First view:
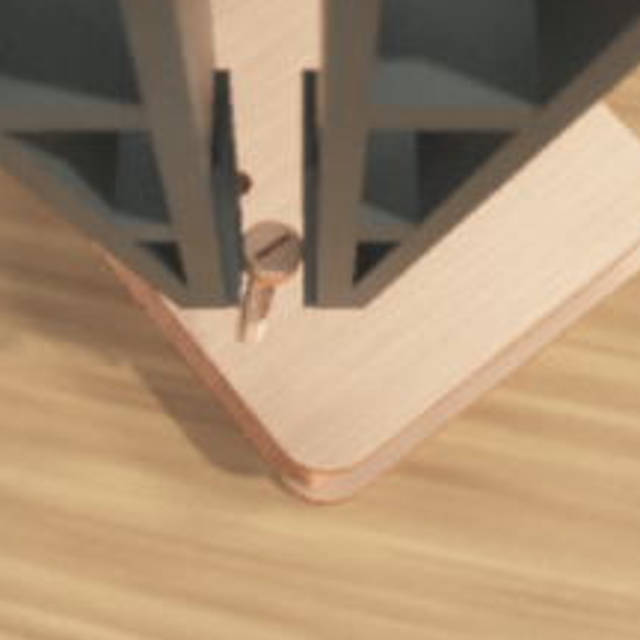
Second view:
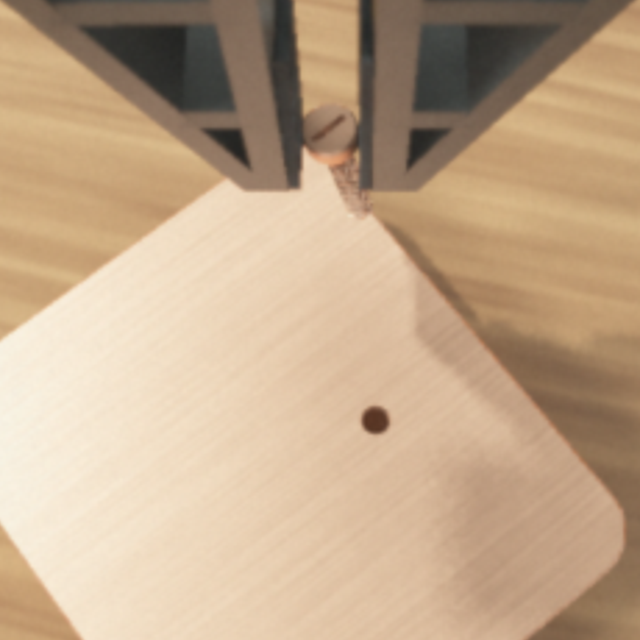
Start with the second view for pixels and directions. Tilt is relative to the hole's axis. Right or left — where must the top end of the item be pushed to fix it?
It must be pushed to the right.
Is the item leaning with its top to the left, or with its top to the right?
Top to the left
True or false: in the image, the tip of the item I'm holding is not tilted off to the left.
True
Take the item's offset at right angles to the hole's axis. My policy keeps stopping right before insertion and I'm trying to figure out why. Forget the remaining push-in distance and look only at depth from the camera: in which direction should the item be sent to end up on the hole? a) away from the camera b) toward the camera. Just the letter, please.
b
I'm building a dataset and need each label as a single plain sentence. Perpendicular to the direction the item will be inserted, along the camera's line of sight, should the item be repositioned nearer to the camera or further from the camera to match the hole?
It should be repositioned nearer to the camera.
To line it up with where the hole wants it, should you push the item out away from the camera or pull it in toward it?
Pull in
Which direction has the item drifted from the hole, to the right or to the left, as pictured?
It has drifted to the left.
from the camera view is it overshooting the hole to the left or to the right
to the left
